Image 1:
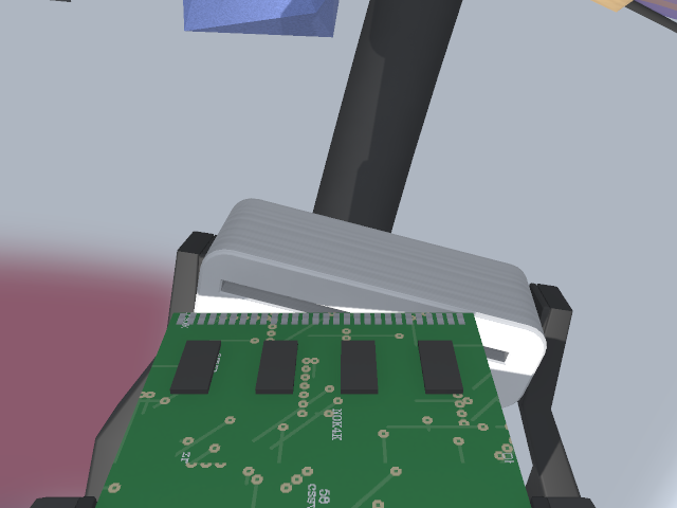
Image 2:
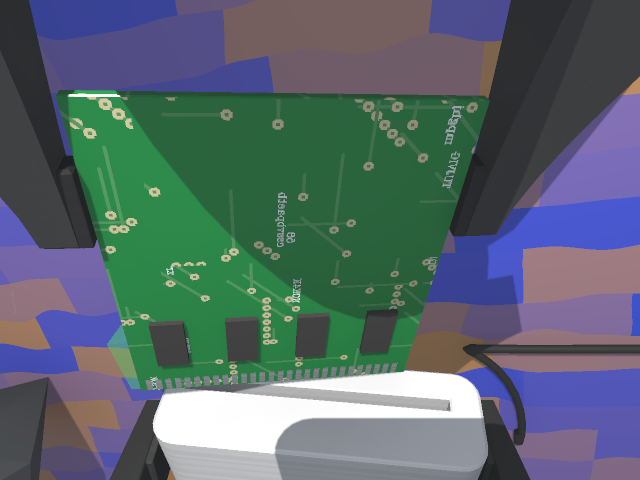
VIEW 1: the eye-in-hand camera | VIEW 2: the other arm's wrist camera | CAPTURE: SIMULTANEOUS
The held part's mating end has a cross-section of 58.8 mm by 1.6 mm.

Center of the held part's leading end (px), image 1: (323, 315)
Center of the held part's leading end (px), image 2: (277, 378)
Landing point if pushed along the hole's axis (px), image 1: (325, 307)
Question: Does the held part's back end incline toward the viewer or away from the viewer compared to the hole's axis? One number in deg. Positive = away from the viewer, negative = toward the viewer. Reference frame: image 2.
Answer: -1
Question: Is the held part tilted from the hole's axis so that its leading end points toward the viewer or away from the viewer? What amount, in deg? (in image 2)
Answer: 1° away
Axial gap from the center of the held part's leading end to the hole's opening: 3 mm
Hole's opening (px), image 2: (315, 393)
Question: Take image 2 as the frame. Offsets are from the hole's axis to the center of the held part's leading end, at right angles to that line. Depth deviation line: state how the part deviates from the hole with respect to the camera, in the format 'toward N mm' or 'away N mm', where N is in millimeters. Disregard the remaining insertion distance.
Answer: away 3 mm
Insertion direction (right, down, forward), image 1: [0.09, -0.49, 0.87]
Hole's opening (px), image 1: (365, 323)
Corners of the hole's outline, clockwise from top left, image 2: (188, 377), (449, 399), (450, 409), (185, 387)
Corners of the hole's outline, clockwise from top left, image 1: (222, 281), (509, 353), (504, 363), (220, 292)
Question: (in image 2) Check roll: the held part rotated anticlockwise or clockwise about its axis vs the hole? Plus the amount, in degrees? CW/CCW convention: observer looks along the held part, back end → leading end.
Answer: 14° anticlockwise
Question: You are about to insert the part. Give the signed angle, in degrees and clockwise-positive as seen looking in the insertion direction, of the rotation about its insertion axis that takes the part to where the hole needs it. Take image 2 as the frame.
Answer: +14°
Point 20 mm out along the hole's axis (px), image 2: (313, 336)
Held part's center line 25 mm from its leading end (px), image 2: (279, 304)
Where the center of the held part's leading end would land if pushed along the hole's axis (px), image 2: (278, 385)
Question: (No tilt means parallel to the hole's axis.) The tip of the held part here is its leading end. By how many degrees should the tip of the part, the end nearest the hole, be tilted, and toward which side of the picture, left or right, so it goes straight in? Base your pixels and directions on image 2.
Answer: 5° to the right
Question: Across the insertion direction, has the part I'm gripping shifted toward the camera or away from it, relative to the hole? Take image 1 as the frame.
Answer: It has shifted toward the camera.
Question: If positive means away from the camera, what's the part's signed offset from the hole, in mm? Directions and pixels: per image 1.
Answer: -2 mm
